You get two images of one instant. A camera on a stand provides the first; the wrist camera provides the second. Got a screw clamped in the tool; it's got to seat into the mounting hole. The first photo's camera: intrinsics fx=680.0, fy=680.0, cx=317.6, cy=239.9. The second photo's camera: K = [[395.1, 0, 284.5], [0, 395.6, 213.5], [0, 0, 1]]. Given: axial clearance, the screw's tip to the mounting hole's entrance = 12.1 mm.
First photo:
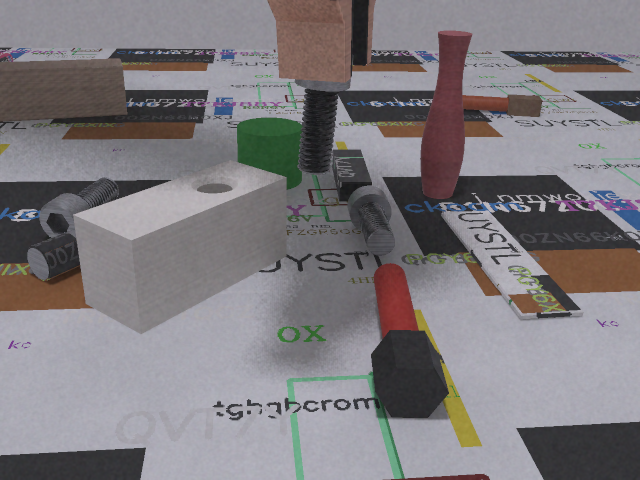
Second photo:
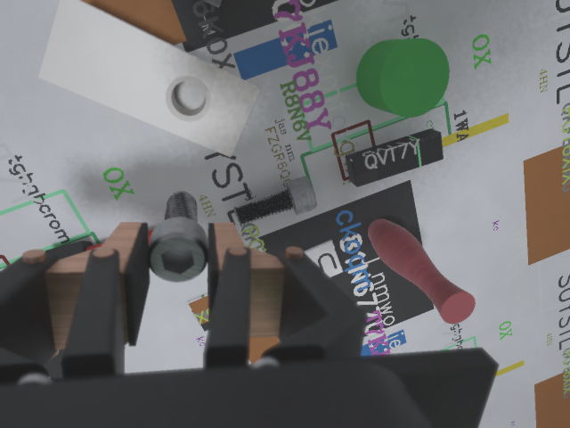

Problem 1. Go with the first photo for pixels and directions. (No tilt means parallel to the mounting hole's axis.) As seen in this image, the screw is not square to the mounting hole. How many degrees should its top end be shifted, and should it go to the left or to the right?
4 degrees, to the left
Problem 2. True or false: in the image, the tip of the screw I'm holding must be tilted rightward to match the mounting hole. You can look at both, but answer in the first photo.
True
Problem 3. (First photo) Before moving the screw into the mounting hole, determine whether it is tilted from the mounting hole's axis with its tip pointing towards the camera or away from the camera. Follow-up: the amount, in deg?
away, 1°
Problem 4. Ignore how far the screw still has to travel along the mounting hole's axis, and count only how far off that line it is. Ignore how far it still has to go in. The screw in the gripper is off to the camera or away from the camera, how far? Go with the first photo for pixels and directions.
To the camera, 16.6 mm.
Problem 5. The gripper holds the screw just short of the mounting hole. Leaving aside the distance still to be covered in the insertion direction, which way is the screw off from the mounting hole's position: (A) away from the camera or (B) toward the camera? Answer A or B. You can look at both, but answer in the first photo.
B
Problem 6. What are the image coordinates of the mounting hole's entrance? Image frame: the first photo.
(214, 184)
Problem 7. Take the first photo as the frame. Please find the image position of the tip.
(314, 169)
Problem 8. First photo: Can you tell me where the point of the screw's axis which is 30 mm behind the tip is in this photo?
(322, 85)
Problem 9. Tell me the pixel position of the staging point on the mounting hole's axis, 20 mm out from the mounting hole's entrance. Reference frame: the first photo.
(212, 133)
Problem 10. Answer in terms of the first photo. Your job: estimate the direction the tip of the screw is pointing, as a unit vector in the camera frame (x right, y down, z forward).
[-0.10, 0.89, 0.45]
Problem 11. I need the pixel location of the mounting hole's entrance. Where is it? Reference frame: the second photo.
(188, 99)
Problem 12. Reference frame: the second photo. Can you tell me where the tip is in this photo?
(182, 204)
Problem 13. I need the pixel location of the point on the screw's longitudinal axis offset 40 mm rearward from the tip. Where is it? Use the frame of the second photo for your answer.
(178, 257)
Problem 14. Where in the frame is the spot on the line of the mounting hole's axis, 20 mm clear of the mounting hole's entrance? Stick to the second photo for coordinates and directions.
(187, 105)
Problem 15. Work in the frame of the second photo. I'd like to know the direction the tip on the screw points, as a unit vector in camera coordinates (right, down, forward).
[-0.20, -0.44, 0.88]
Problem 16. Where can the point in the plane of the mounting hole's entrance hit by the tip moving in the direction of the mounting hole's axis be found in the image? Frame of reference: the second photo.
(183, 194)
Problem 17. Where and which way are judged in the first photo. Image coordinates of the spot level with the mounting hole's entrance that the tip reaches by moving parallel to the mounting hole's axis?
(313, 200)
